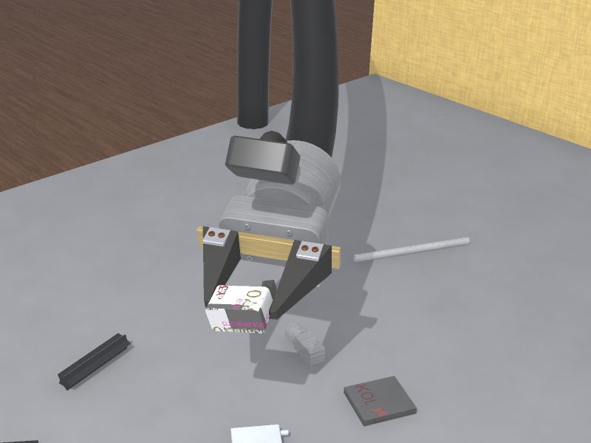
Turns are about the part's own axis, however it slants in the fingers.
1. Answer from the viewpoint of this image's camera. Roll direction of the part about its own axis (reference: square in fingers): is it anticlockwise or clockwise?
Anticlockwise
